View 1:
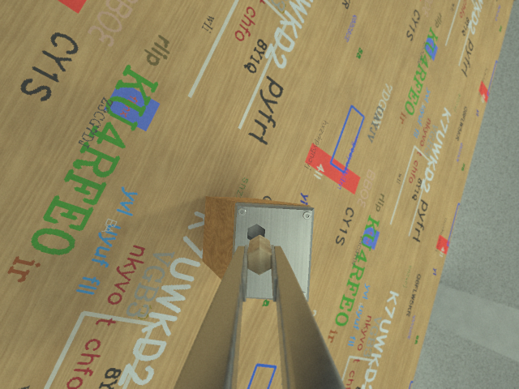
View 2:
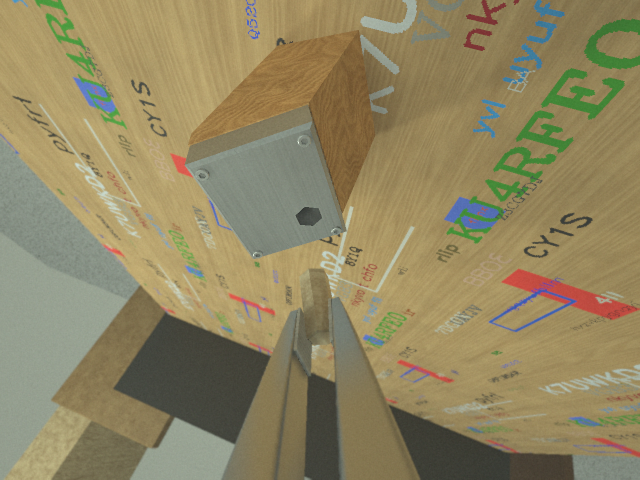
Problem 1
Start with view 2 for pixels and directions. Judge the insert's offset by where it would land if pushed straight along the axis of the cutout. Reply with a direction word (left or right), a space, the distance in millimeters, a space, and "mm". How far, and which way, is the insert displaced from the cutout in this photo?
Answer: left 2.4 mm
